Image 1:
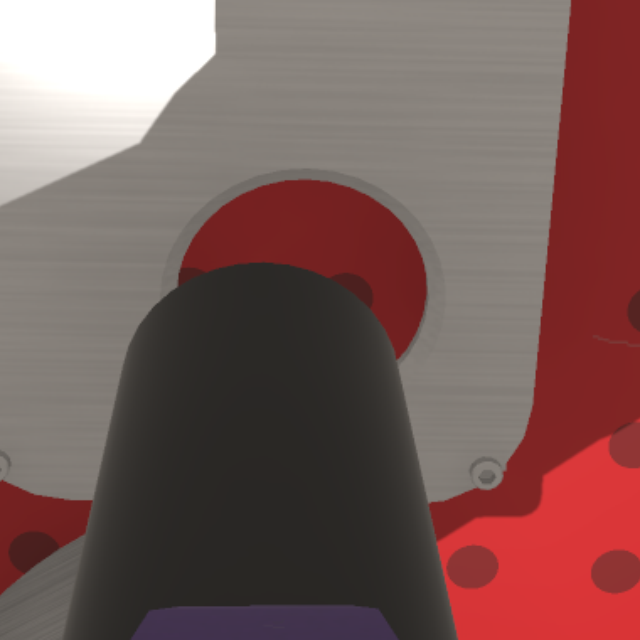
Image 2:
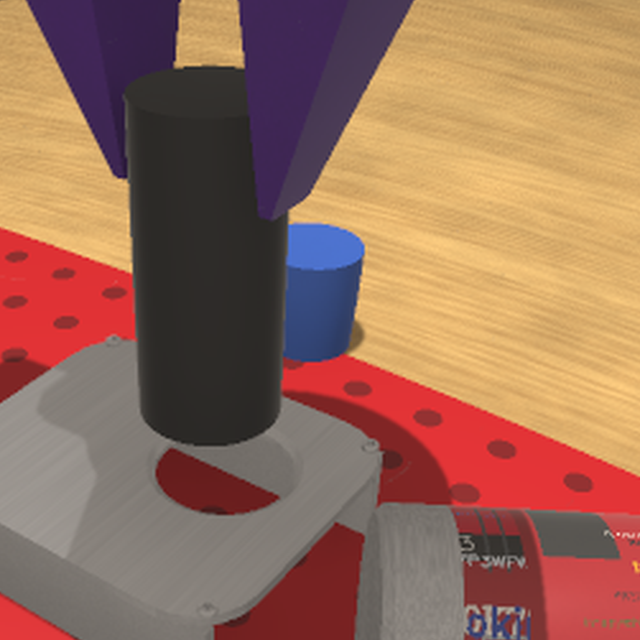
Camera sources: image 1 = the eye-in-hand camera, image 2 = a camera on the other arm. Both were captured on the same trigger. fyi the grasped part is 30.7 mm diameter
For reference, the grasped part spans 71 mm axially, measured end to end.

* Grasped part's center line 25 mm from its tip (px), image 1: (260, 550)
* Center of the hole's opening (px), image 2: (225, 463)
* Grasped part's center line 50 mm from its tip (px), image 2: (209, 192)
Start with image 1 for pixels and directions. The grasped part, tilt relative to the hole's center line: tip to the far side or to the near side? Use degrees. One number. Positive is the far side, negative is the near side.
0.0
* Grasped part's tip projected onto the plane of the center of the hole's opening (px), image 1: (260, 300)
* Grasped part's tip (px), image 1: (260, 389)
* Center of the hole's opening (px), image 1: (302, 302)
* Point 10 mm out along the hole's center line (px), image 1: (306, 343)
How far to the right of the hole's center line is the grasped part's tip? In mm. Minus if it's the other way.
-5.4
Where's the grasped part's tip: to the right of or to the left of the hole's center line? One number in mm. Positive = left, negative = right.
5.4
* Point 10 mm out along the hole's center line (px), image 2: (225, 429)
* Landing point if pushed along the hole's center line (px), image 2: (210, 475)
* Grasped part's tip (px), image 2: (210, 403)
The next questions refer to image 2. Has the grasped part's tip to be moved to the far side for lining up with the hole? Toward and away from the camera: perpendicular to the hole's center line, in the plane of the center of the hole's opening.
Yes
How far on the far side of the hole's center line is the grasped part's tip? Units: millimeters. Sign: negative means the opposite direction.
-4.3
